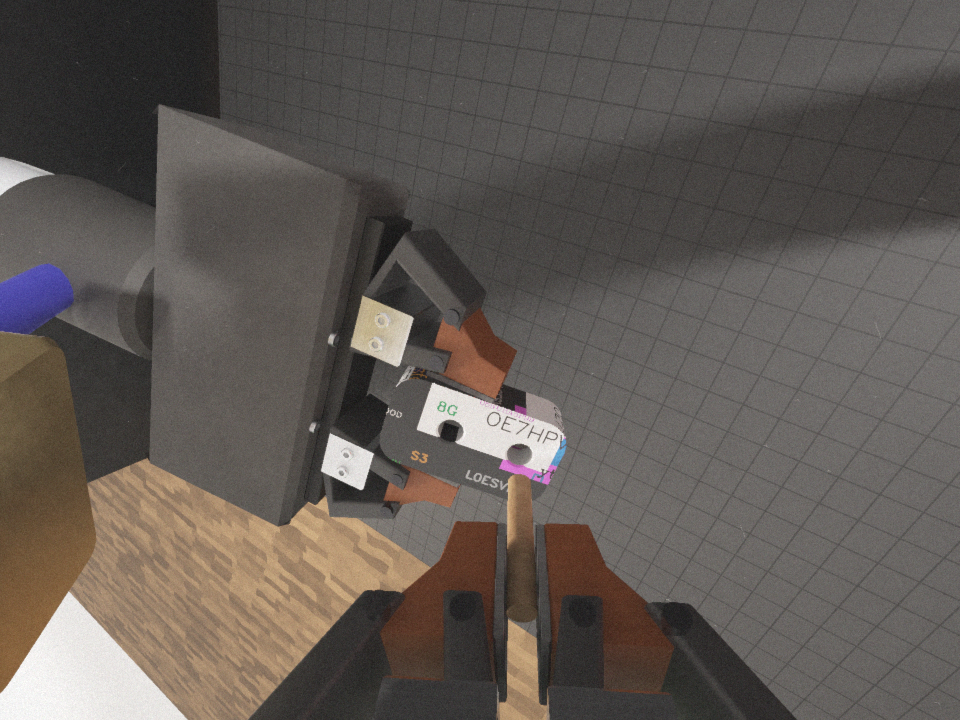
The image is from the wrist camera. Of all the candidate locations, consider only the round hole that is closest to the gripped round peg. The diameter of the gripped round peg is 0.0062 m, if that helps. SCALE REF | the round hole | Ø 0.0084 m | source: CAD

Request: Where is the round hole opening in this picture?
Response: (519,455)
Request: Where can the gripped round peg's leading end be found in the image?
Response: (519,482)
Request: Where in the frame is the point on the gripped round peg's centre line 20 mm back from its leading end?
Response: (520,545)
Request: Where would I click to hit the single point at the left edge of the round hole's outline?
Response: (506,455)
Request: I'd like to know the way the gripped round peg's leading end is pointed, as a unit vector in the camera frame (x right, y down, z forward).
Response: [0.07, -0.47, 0.88]
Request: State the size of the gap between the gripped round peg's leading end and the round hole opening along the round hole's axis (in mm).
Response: 20.3
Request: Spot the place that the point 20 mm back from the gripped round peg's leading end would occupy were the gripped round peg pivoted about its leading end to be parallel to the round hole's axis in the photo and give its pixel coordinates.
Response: (519,539)
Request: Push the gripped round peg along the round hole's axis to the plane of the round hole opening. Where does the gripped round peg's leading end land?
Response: (519,440)
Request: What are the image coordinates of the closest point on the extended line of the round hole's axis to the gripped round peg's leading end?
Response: (520,499)
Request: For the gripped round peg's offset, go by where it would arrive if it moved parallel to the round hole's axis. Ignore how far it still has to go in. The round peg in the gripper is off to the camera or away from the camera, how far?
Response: To the camera, 5.7 mm.
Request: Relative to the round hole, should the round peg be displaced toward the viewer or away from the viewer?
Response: Away from the viewer
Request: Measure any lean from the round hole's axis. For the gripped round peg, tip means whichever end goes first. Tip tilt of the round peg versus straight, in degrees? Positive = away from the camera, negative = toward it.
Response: -5°
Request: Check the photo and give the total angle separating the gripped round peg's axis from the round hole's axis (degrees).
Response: 5
